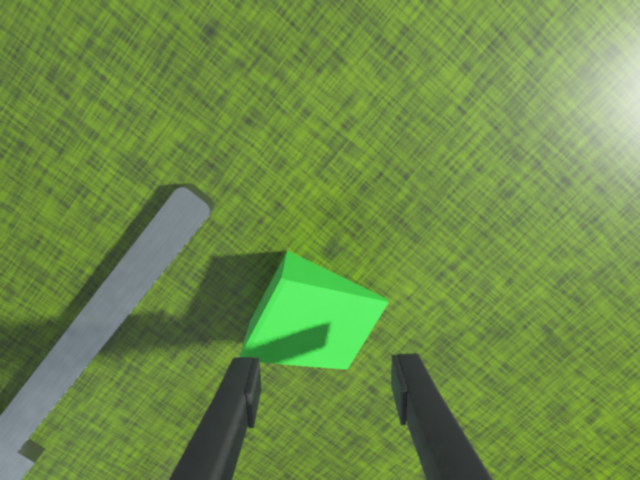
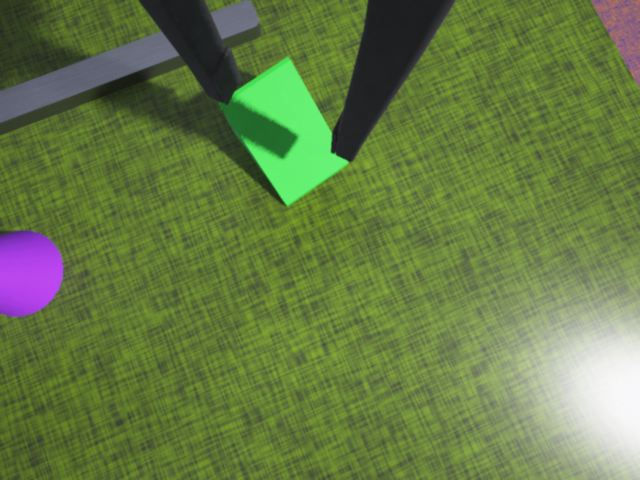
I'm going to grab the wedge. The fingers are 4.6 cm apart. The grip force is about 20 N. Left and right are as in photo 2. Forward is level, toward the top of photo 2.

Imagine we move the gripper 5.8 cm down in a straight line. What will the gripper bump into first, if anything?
The wedge
